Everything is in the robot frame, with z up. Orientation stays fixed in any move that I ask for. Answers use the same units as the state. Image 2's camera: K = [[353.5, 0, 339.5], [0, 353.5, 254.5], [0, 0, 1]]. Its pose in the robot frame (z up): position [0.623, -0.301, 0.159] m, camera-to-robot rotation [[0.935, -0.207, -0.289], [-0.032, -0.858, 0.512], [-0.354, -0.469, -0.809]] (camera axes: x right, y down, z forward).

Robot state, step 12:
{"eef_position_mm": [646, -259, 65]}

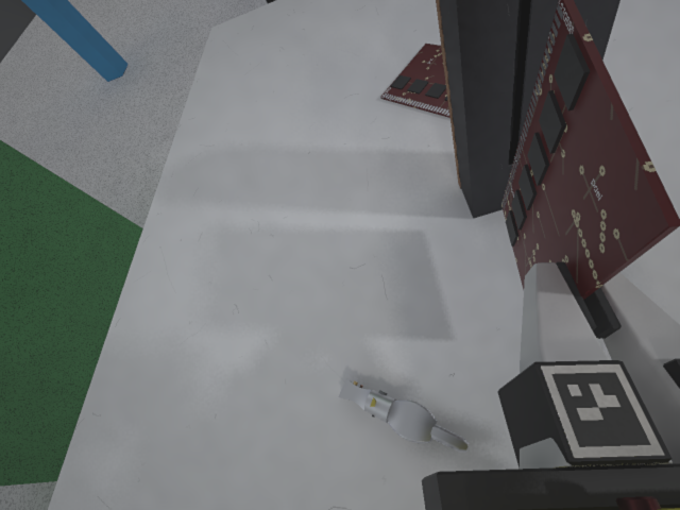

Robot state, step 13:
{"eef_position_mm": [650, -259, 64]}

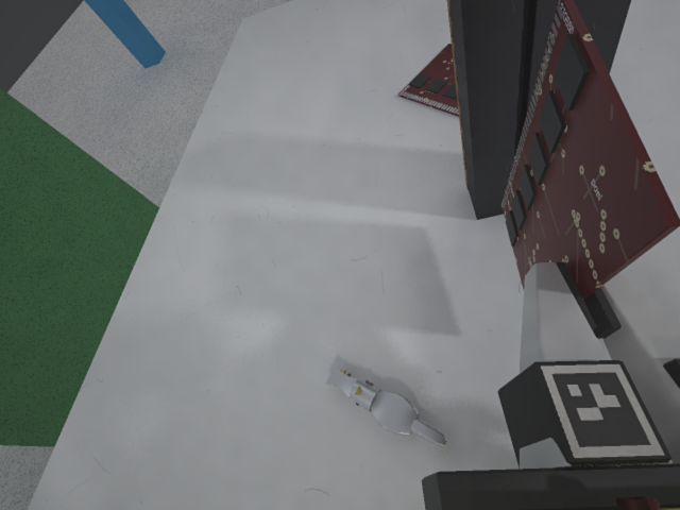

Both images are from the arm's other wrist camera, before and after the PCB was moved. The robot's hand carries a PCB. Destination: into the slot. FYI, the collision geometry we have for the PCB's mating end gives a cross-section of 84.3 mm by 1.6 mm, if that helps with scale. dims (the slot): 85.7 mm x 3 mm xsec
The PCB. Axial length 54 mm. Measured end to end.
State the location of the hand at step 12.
[646, -259, 65]
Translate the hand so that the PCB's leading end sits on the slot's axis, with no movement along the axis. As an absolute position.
[655, -259, 71]
